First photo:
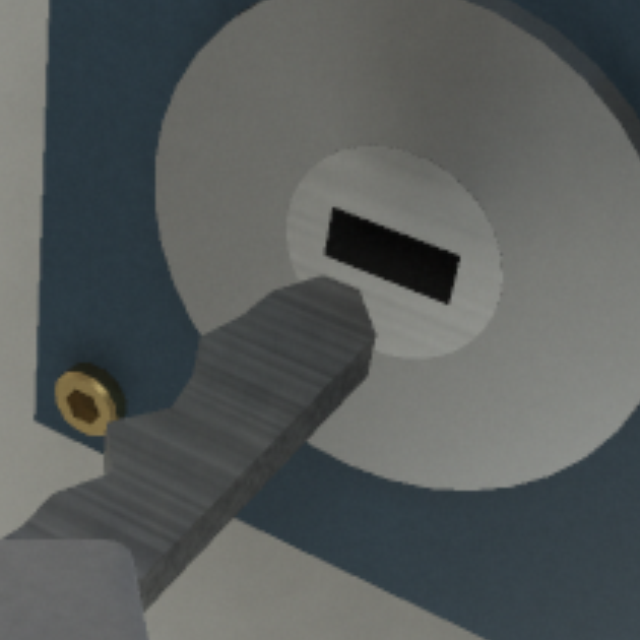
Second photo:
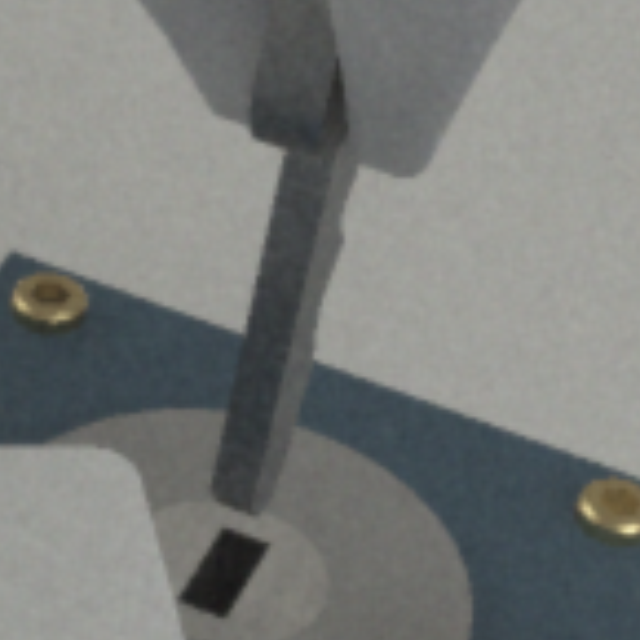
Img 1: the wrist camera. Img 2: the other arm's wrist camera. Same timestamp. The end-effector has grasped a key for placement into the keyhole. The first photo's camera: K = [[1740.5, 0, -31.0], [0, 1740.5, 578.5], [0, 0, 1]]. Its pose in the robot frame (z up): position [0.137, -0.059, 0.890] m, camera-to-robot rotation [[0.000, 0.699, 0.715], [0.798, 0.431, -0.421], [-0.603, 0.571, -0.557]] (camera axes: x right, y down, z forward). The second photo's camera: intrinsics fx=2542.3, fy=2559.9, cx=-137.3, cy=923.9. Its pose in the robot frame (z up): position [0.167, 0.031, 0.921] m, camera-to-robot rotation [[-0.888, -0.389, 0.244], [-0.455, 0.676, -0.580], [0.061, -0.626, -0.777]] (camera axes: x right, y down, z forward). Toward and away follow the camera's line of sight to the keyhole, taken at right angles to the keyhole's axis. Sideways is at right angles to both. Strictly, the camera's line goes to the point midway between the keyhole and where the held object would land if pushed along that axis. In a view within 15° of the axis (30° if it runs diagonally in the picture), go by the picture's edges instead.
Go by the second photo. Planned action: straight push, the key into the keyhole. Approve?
Yes. It's lined up and straight, so guide it straight in.
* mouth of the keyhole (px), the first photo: [390, 255]
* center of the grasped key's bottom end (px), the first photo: [337, 302]
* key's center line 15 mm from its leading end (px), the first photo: [192, 446]
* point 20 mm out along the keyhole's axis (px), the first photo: [206, 439]
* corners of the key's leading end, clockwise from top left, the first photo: [323, 274], [359, 289], [351, 330], [315, 315]
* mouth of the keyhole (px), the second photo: [224, 572]
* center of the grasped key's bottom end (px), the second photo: [244, 500]
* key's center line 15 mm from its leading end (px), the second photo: [291, 302]
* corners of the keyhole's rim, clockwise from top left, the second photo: [223, 526], [271, 544], [225, 620], [175, 601]
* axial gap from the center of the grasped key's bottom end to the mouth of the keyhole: 6 mm
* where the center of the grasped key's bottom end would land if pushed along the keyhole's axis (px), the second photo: [227, 572]
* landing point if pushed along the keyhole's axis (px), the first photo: [388, 251]
